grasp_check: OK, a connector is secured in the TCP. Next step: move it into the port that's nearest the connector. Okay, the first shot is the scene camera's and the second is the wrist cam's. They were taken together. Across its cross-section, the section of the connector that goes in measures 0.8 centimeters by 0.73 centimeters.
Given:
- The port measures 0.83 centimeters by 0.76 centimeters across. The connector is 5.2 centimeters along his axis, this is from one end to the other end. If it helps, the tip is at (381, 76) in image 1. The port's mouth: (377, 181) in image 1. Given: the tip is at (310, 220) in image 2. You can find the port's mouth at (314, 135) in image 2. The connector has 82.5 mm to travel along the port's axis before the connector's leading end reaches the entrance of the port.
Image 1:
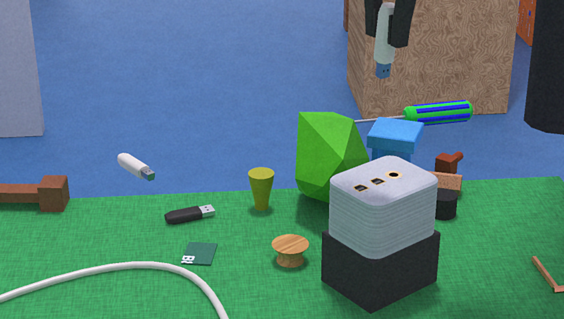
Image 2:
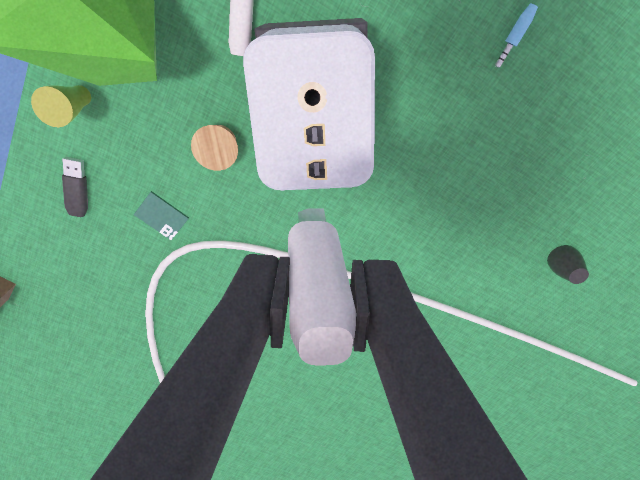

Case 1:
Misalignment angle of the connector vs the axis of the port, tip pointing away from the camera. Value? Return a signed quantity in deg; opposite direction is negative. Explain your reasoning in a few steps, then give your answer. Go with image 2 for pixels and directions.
Tip at (310, 220)
50 mm back along its center line: (325, 339)
If it were straight, that would be at (301, 340)
The difference has a component of 2.2 px toward the camera
At about 4.03 px/mm, that's 2.2 / 4.03 = 0.5 mm
Its tail end leans asin(0.5 / 50) = 1° that way, so its tip points away from the camera
Final answer: 1
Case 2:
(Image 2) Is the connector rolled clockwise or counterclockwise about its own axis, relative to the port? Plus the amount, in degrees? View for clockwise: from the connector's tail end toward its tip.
clockwise, 6°
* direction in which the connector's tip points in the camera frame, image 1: [-0.05, 0.86, 0.51]
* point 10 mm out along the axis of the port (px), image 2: (314, 141)
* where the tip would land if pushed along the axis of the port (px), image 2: (316, 138)
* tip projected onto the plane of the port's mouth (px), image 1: (376, 182)
